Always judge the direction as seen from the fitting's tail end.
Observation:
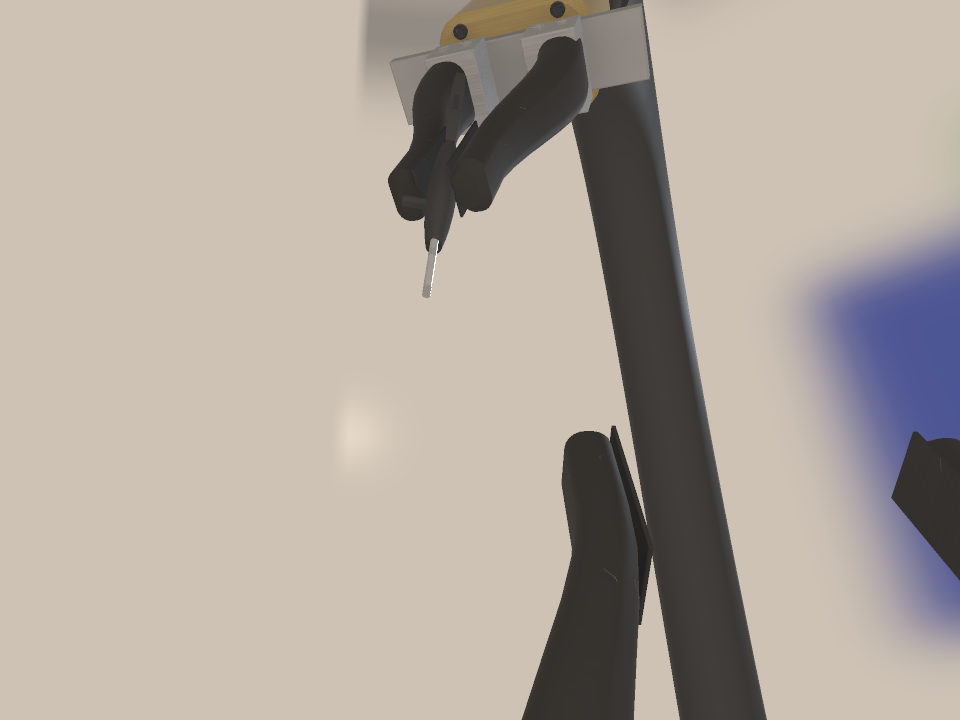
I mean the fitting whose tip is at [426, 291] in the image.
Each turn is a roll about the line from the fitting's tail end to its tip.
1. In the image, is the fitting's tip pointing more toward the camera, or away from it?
toward
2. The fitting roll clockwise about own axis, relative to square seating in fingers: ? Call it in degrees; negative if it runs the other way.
-26
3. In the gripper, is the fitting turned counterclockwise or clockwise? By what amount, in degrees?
counterclockwise, 26°
